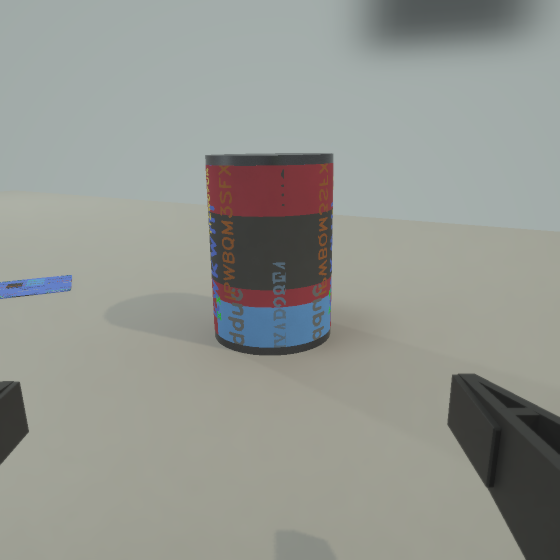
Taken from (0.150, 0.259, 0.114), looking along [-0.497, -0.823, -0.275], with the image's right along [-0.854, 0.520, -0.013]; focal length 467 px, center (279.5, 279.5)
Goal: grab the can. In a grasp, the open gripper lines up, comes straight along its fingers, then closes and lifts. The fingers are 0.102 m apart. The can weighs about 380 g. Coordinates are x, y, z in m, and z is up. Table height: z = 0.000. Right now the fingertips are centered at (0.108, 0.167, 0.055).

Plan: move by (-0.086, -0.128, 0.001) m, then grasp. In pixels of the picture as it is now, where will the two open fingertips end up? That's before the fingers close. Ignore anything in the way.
(181, 257) and (364, 254)

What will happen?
A finger catches its edge, and pushes it aside.

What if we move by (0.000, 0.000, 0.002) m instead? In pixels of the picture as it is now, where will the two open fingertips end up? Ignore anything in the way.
(24, 399) and (449, 391)

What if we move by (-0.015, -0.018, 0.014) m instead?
(73, 318) and (437, 312)
